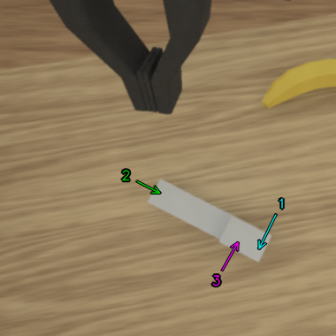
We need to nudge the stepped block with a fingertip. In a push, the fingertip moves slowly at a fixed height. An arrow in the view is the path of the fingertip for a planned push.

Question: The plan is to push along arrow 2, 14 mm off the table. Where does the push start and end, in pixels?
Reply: From (137, 181) to (159, 192)

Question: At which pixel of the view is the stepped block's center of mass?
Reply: (219, 223)

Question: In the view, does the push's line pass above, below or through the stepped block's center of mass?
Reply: Through it

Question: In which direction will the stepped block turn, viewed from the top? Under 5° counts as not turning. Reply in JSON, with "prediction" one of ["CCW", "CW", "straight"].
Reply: {"prediction": "straight"}
